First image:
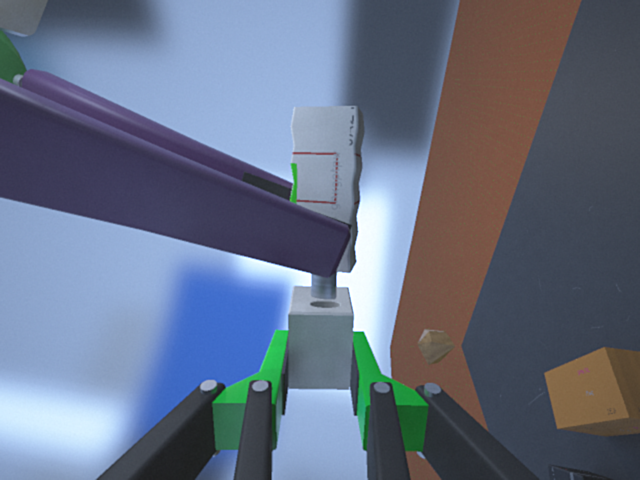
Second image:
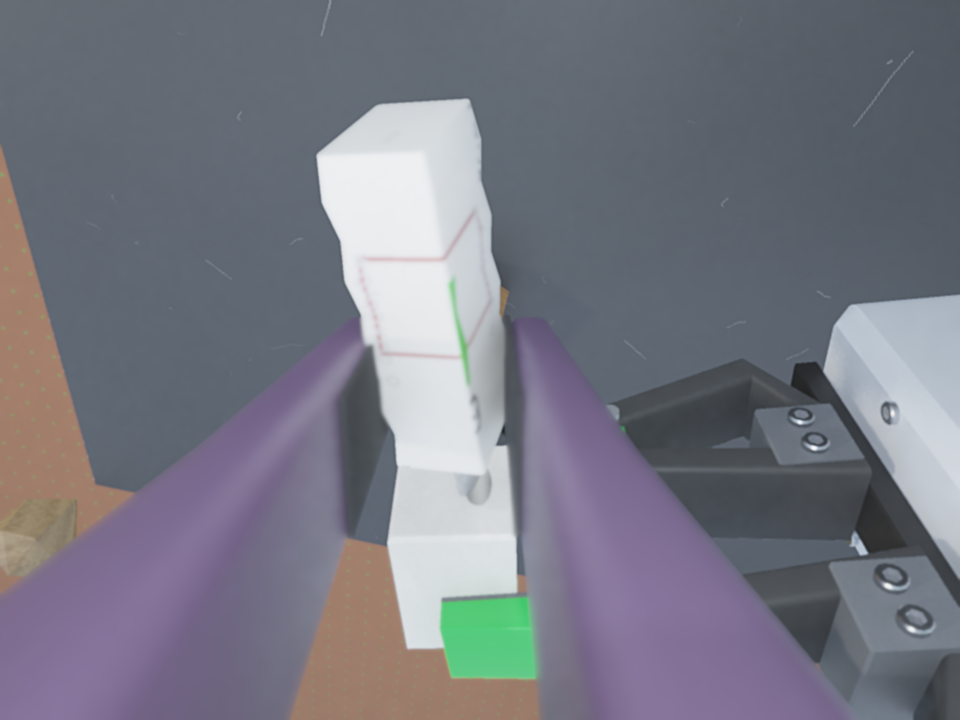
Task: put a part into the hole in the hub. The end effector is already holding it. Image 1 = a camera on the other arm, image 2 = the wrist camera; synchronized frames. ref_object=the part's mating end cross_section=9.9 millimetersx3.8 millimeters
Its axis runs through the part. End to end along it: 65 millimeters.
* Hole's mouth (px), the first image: (325, 304)
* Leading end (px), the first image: (323, 297)
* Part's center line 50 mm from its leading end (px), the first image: (328, 158)
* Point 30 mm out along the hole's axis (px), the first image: (327, 226)
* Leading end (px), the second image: (469, 477)
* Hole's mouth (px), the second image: (478, 481)
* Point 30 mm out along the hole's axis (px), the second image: (470, 352)
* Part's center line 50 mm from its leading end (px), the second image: (419, 232)
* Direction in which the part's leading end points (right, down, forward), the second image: [0.13, 0.80, 0.58]
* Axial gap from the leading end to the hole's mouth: 2.0 mm
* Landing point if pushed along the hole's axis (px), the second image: (470, 485)
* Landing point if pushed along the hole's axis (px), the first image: (323, 301)
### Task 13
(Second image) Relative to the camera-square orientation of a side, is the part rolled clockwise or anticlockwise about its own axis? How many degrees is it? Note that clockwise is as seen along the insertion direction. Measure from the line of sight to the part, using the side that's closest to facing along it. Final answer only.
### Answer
Clockwise, 24.8 degrees
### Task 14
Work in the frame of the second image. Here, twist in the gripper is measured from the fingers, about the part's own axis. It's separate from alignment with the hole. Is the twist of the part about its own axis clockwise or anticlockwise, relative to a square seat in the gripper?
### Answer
Clockwise
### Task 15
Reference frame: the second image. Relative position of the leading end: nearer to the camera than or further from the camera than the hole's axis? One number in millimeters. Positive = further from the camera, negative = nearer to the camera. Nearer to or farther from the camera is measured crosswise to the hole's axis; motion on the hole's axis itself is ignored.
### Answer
-0.7
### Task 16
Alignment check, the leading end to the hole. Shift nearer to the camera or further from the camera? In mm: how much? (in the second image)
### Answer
Further, 0.7 mm
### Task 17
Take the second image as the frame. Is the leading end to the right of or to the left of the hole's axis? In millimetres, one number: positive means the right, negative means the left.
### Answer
-1.6
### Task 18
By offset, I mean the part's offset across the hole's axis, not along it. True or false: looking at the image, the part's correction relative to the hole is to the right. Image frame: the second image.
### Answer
True
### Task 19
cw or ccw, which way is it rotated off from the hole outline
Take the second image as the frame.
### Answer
cw
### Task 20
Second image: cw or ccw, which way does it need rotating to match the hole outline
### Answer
ccw
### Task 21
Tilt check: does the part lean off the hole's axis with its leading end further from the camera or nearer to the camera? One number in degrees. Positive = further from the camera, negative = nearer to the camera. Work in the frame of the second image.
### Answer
-0.7
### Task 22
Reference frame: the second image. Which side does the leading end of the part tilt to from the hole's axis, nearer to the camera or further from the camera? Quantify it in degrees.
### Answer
Nearer, 0.7 degrees
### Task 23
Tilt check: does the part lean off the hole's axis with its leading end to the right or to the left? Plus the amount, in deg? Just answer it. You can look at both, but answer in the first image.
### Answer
Left, 0.2 degrees
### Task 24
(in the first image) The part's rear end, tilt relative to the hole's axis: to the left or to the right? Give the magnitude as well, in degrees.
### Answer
Right, 0.2 degrees
